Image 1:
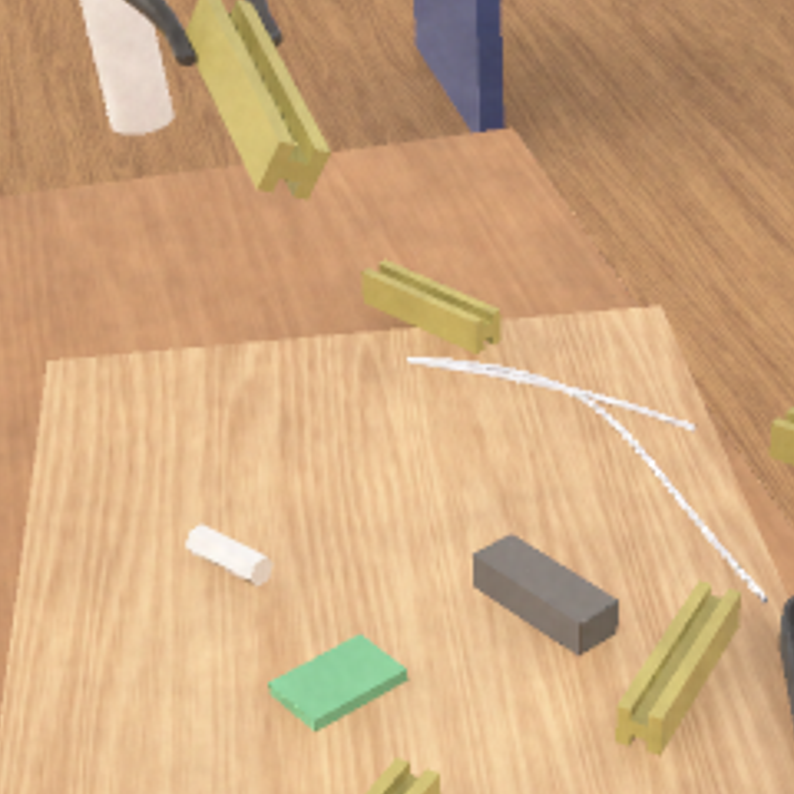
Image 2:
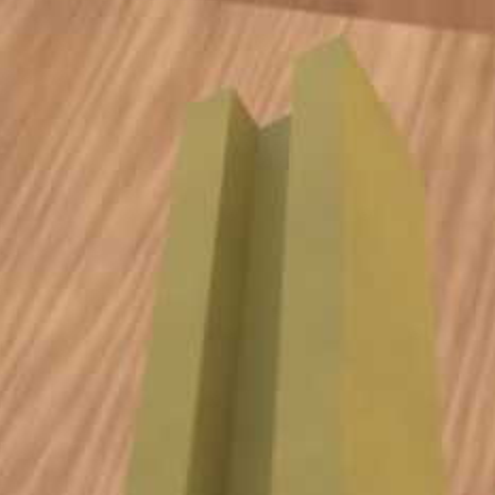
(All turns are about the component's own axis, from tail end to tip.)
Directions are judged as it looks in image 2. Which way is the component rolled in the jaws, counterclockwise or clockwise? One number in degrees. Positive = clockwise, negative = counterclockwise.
-27
